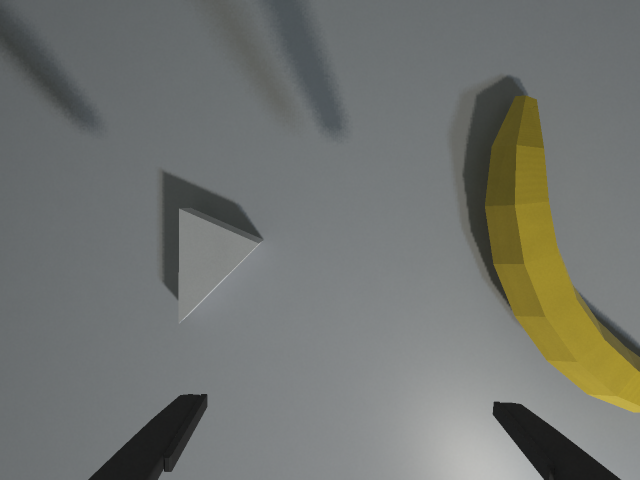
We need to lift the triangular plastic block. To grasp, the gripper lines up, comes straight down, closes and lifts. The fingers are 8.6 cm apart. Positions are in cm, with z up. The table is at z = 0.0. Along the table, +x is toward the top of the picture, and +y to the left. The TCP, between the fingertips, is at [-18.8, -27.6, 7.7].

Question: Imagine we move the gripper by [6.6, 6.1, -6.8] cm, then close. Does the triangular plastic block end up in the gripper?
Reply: No.

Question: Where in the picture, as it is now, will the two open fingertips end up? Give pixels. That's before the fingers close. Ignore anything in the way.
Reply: [116, 187] and [302, 191]

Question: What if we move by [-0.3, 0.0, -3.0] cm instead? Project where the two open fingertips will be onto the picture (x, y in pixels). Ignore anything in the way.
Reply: [232, 364] and [456, 370]

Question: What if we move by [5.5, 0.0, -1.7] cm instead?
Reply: [217, 216] and [477, 223]

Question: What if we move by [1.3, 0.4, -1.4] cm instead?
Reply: [205, 341] and [463, 348]

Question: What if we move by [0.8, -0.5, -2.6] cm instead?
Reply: [240, 342] and [474, 348]

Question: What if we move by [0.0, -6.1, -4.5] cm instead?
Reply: [385, 343] and [589, 348]

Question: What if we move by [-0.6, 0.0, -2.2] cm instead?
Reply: [226, 382] and [464, 388]

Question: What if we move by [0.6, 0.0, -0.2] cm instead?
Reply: [209, 377] and [490, 385]
